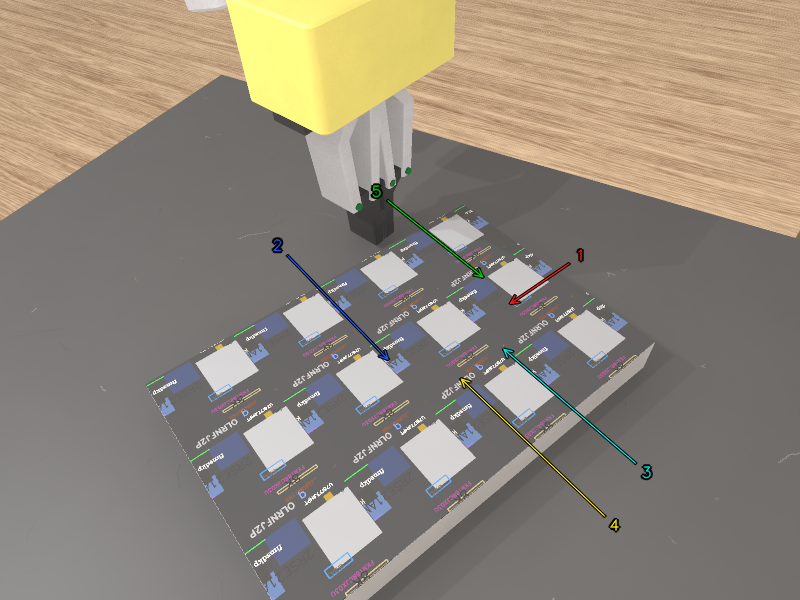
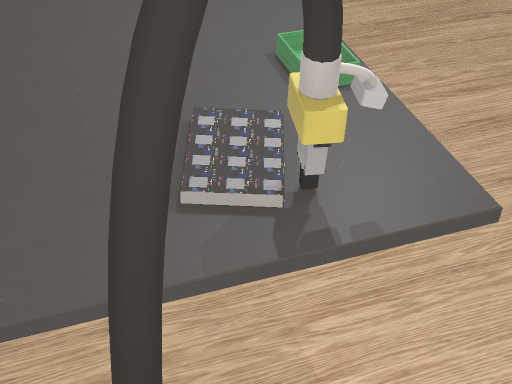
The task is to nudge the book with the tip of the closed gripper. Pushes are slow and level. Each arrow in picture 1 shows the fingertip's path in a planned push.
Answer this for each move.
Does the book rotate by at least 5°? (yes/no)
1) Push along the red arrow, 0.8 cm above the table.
no
